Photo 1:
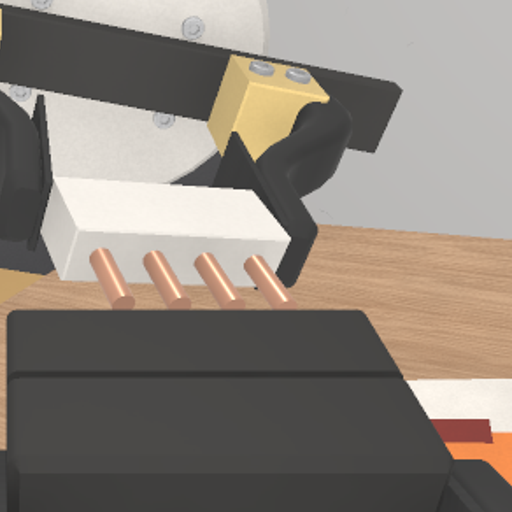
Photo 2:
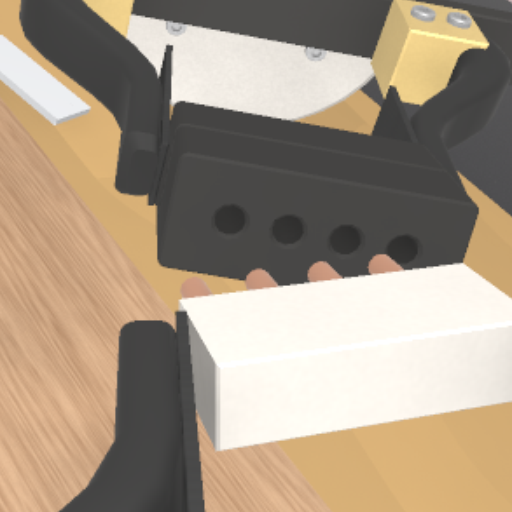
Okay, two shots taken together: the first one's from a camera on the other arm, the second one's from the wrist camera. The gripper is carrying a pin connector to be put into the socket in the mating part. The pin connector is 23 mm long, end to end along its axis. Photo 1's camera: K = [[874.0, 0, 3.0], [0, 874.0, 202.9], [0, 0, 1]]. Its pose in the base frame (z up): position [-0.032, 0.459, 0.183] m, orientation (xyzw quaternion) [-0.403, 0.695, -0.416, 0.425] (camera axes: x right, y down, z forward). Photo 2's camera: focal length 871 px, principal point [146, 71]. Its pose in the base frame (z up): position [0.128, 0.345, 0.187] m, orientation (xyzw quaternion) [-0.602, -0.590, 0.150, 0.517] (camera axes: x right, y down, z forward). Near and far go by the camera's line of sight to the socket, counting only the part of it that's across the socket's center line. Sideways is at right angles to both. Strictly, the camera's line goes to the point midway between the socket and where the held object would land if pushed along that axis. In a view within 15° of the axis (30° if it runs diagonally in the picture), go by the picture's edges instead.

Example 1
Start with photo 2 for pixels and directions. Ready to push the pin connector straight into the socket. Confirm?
No. Tilt the pin connector's tail end 13.3° to the left, pivoting on its leading end. Turn it 11.5° clockwise, as seen from its tail end. Shift the pin connector 5.2 mm to the right and 2.9 mm further from the camera. Then slide it straight in.
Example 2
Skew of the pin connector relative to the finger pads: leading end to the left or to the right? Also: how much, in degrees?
left, 12.9°
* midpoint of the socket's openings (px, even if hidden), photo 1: [179, 366]
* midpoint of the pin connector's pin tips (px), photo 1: [207, 307]
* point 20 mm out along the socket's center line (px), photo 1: [153, 273]
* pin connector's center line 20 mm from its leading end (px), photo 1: [154, 220]
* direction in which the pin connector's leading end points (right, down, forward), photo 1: [0.21, 0.55, -0.81]
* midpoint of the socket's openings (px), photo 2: [317, 236]
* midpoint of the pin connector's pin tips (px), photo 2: [288, 277]
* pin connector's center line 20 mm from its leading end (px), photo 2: [366, 364]
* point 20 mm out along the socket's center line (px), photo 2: [351, 317]
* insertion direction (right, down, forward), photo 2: [0.00, -0.27, 0.96]
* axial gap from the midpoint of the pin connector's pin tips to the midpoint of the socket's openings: 12.4 mm
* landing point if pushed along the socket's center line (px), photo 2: [274, 231]
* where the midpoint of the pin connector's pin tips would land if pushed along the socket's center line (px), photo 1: [228, 368]
